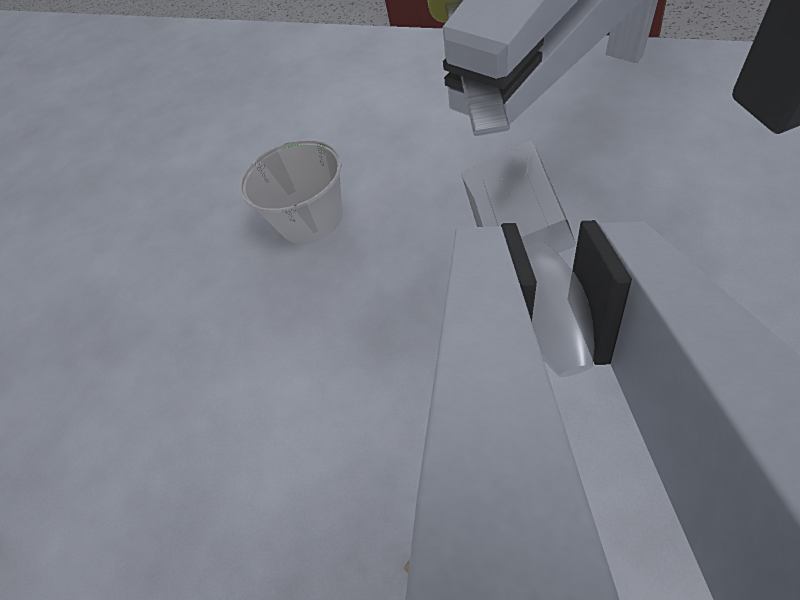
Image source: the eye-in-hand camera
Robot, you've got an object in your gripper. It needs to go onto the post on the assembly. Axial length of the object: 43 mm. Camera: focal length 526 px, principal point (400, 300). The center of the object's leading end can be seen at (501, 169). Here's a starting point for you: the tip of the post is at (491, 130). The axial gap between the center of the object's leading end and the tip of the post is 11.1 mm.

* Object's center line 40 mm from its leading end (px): (569, 354)
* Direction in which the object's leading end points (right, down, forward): [-0.14, -0.82, 0.56]
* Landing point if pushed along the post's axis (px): (491, 130)
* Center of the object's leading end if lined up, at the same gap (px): (501, 169)
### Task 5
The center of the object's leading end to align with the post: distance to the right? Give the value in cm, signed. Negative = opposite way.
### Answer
0.0
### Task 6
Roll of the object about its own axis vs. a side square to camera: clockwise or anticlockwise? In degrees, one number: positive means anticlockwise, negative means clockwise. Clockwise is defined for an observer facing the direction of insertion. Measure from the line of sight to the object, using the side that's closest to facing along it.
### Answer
3
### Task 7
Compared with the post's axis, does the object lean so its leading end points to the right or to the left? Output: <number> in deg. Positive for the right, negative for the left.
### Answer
-4
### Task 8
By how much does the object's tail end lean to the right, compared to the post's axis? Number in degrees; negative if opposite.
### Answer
4
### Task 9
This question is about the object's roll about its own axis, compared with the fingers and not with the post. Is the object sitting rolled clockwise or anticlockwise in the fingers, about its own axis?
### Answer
Anticlockwise
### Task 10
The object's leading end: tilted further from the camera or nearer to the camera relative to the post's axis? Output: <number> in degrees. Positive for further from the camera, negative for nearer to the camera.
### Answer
1
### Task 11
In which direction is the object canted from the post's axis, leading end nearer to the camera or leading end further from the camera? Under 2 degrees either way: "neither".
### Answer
neither
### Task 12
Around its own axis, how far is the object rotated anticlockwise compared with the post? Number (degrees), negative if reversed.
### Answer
18
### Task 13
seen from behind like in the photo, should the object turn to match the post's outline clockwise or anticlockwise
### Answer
clockwise
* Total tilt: 4 degrees
